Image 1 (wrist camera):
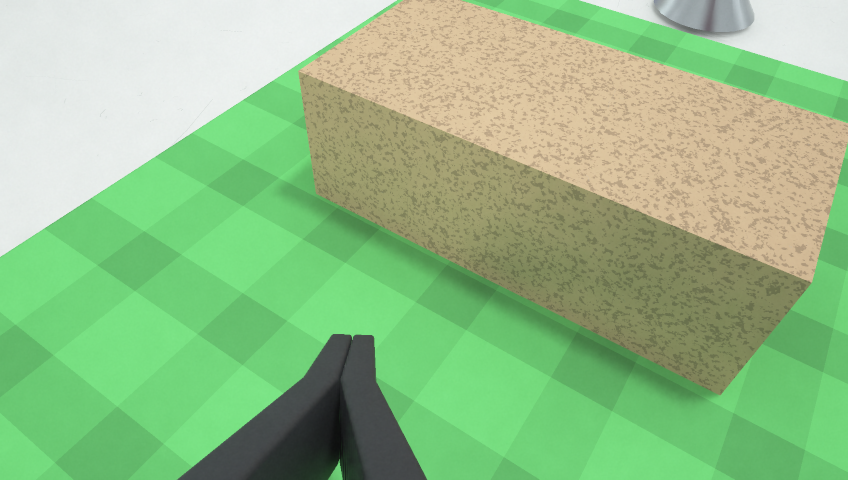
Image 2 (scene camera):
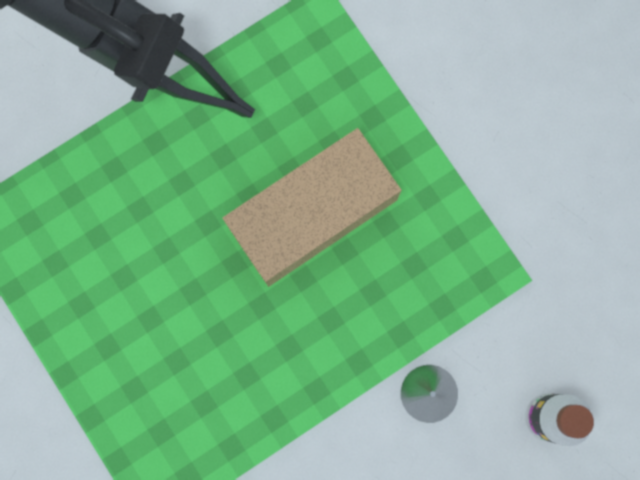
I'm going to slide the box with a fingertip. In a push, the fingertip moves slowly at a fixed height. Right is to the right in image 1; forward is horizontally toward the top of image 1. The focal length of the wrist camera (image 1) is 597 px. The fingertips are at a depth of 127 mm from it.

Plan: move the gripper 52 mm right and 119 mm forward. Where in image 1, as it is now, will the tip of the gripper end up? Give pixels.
[529, 73]

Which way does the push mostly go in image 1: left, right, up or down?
up

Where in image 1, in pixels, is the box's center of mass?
[550, 163]

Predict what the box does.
It slides, and turns clockwise by about 40° (seen from above).

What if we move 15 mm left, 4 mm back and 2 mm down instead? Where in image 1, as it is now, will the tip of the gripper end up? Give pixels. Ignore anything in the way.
[280, 395]
